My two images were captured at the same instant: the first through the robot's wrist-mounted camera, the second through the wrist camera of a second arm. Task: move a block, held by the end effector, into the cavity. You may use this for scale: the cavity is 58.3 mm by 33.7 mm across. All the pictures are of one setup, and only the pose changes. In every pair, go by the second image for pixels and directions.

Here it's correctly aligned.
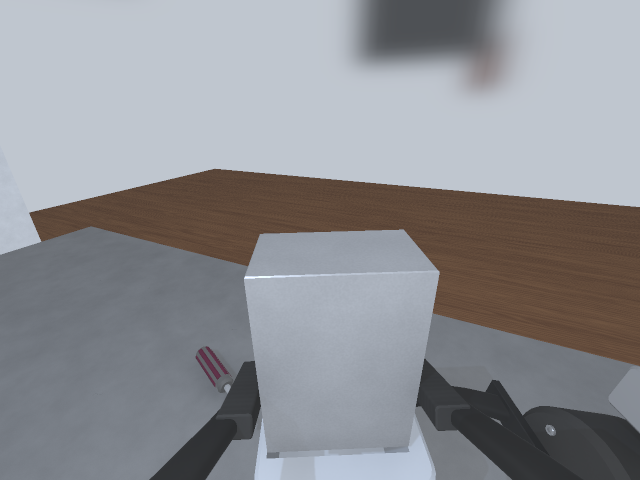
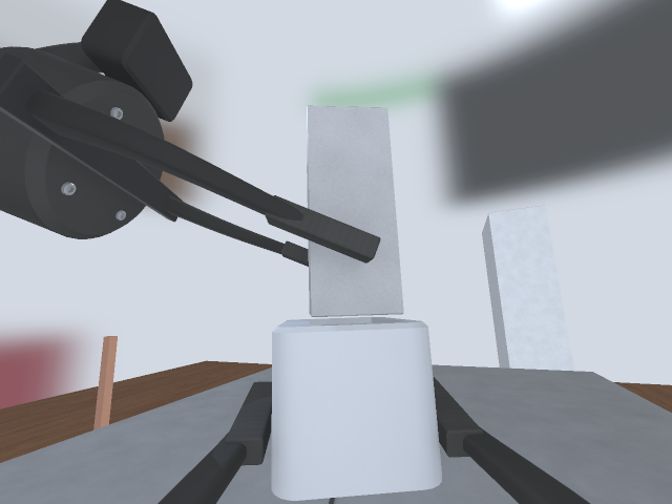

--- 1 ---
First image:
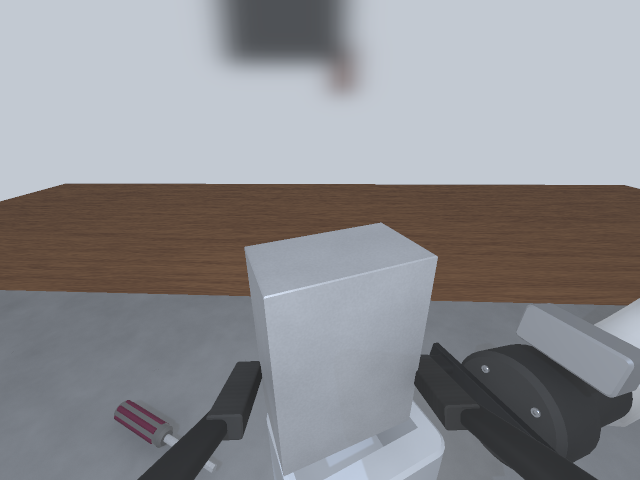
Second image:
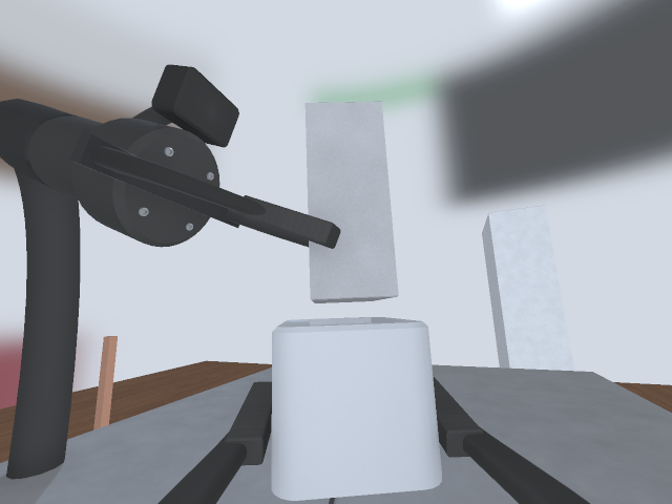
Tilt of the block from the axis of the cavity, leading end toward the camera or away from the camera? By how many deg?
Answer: 0 degrees

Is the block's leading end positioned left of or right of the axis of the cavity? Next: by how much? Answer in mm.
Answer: 0.7 mm right
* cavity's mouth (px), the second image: (347, 320)
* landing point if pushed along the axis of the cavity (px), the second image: (348, 319)
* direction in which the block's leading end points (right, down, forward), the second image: [0.04, 0.98, -0.21]
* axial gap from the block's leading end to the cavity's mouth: 8.4 mm

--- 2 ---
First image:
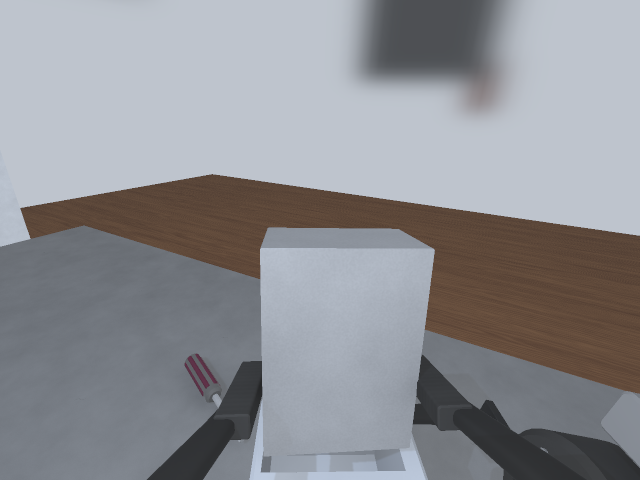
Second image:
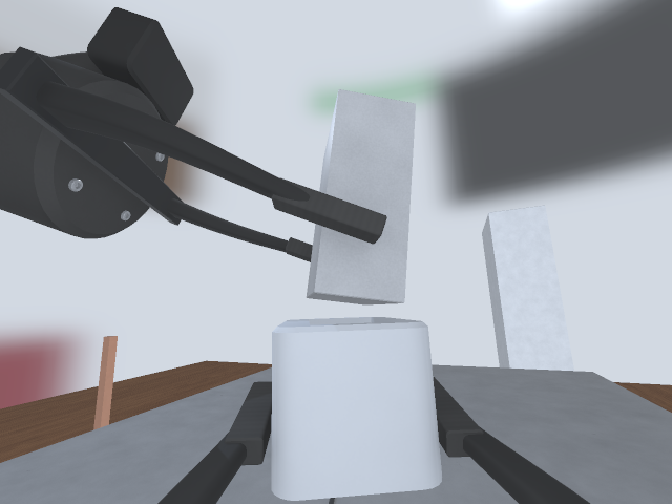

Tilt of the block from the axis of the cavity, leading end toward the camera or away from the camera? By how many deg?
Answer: 1 degree toward

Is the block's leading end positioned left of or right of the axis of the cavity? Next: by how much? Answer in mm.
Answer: 0.4 mm left
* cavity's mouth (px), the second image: (347, 320)
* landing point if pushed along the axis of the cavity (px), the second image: (346, 320)
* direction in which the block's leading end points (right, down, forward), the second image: [-0.11, 0.97, -0.21]
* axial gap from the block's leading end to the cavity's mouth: 8.6 mm
